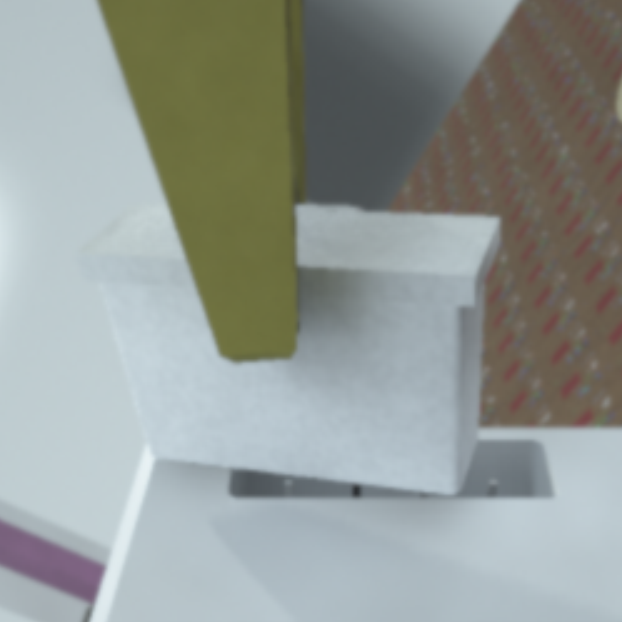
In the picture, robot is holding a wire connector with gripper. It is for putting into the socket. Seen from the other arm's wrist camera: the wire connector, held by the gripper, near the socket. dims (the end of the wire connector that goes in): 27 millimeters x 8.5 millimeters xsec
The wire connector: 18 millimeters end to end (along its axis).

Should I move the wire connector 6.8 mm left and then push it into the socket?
No. That move goes the wrong way. Tilt the wire connector's tail end 5° right and 4° away from the camera, pivoting on its leading end. Turn it 17° counterclockwise, as seen from its tail end. Move the wire connector 6.8 mm right. Then guide it straight in.

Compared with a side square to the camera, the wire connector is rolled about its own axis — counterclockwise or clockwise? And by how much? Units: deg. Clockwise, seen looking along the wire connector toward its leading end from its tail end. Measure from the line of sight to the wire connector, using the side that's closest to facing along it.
23° clockwise

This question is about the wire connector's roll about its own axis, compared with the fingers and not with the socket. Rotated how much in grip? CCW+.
-17°

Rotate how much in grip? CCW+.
+17°

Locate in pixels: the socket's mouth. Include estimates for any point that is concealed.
[391, 467]

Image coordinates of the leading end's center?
[312, 447]

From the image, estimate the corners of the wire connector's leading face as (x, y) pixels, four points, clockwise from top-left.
[188, 404], [479, 435], [459, 498], [147, 459]

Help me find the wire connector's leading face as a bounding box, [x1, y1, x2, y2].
[147, 404, 479, 498]

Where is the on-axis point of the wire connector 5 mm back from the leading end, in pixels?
[305, 396]

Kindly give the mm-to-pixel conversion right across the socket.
11.5

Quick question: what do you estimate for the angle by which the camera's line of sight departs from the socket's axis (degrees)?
57

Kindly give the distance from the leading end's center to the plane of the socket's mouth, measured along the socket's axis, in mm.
2.2

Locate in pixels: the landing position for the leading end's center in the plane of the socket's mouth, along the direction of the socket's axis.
[312, 469]

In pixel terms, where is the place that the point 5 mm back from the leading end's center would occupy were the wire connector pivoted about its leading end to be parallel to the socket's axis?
[310, 394]

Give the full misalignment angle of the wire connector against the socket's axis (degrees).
6
